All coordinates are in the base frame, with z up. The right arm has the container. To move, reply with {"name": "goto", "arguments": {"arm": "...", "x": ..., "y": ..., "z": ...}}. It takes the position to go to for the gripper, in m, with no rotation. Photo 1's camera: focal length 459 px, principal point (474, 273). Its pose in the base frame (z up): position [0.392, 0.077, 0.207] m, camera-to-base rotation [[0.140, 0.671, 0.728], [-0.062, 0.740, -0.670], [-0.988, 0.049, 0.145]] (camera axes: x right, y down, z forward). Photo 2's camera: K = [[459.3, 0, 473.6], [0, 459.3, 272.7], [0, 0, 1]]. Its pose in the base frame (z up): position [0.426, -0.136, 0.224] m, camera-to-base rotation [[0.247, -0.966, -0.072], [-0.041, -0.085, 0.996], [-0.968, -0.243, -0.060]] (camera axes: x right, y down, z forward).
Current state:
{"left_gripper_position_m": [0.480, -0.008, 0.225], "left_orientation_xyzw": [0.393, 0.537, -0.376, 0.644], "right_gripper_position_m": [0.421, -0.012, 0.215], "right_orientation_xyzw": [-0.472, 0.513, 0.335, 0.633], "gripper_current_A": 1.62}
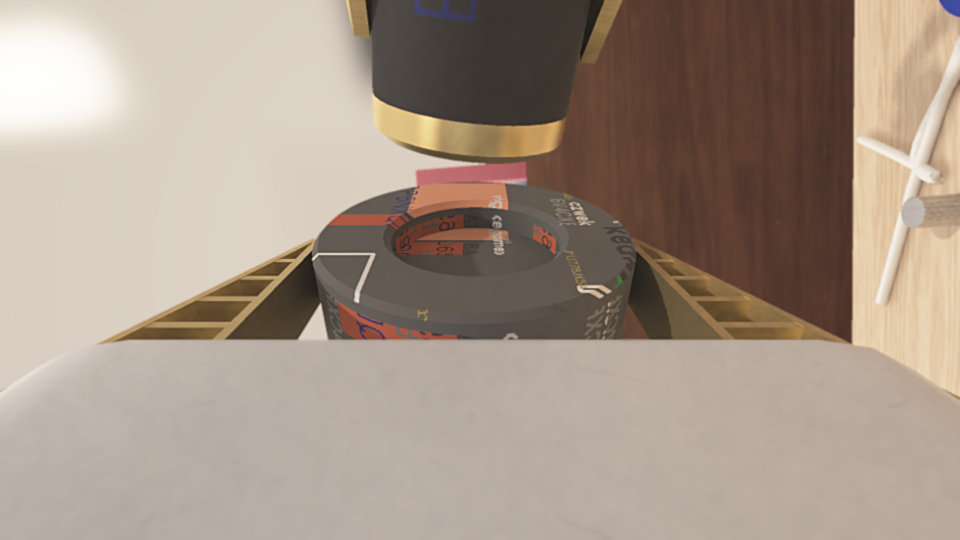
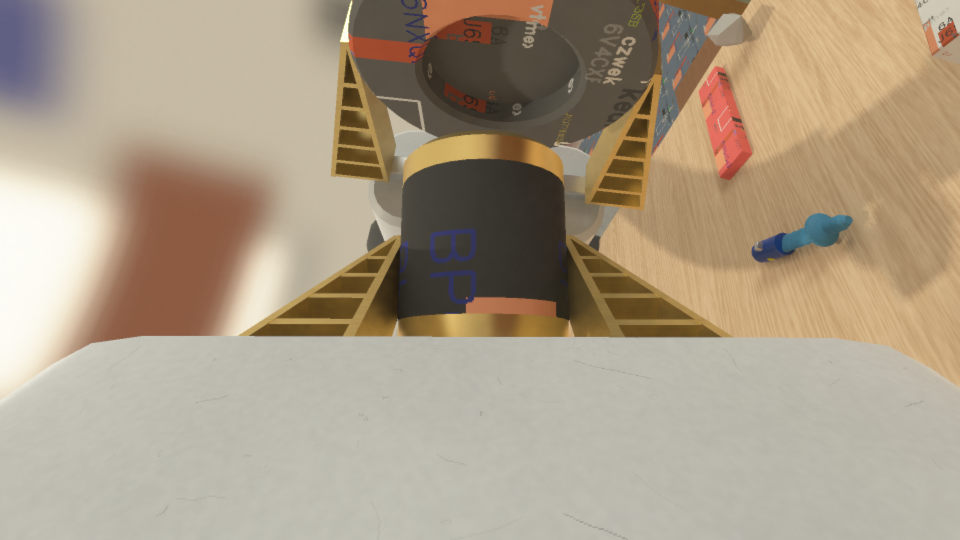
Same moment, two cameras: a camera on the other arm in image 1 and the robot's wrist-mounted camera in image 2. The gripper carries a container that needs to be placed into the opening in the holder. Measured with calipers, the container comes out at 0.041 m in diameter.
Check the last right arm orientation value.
[-0.472, 0.513, 0.335, 0.633]
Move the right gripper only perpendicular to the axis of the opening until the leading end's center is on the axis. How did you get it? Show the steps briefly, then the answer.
Now at [0.421, -0.012, 0.215]
Move by [0.001, -0.002, -0.002]
x: 0.421 + 0.001 = 0.422
y: -0.012 - 0.002 = -0.014
z: 0.215 - 0.002 = 0.213
Final answer: {"name": "goto", "arguments": {"arm": "right", "x": 0.422, "y": -0.014, "z": 0.213}}
